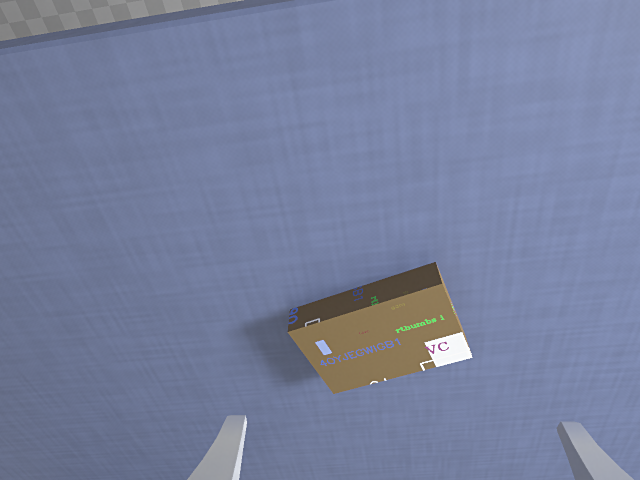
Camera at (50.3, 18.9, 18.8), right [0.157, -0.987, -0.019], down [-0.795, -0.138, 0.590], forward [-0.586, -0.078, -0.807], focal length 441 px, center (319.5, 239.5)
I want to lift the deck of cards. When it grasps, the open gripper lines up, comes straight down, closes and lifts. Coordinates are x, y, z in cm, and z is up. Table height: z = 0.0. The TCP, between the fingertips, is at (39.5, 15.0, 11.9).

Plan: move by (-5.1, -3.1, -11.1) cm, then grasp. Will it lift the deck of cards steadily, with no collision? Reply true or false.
false
